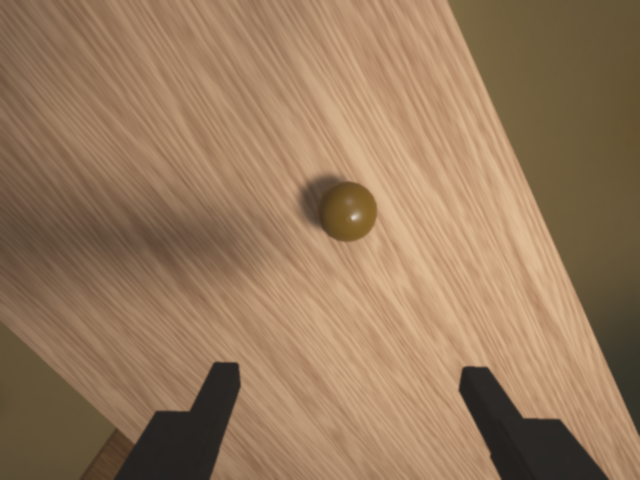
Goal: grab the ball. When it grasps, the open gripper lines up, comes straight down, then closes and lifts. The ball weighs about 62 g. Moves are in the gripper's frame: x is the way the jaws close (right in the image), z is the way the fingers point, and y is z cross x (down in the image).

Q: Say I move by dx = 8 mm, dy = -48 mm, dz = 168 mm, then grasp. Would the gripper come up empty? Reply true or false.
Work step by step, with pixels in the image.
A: Open fingertips: [291, 205] and [404, 206]
Their height above the table: 32 mm
Way in: clear.
The fingers overlap it by 26 mm from their tips.
Width at the pads: 56 mm
Once gripped, the pads press on it about 10° from head-on.
Weight: about 62 g
Center of mass: [346, 211], 6 mm horizontally from the middle of where it's gripped
The pads can hold that.
Answer: false

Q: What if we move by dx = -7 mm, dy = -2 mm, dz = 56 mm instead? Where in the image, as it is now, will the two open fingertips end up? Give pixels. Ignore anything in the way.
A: [251, 308] and [413, 311]

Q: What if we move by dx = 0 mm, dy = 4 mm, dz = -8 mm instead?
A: [237, 391] and [464, 396]

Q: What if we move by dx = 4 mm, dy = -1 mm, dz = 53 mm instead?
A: [268, 313] and [433, 316]

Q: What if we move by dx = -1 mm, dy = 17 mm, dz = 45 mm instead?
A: [258, 343] and [424, 346]

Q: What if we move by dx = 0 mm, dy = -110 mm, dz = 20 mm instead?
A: [234, 138] and [475, 140]

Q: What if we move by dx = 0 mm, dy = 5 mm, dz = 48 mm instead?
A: [261, 326] and [427, 328]

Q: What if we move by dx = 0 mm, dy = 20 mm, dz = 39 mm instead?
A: [259, 353] and [429, 356]

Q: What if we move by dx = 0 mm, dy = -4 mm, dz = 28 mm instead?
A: [253, 331] and [440, 334]
